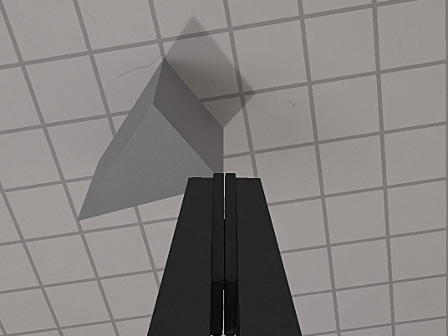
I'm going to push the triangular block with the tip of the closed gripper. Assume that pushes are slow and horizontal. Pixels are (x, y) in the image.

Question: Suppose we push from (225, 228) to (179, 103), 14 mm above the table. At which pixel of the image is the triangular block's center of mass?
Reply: (156, 142)

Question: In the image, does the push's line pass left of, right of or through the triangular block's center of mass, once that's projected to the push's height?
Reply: Right of it

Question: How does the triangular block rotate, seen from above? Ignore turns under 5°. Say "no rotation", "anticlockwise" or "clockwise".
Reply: anticlockwise
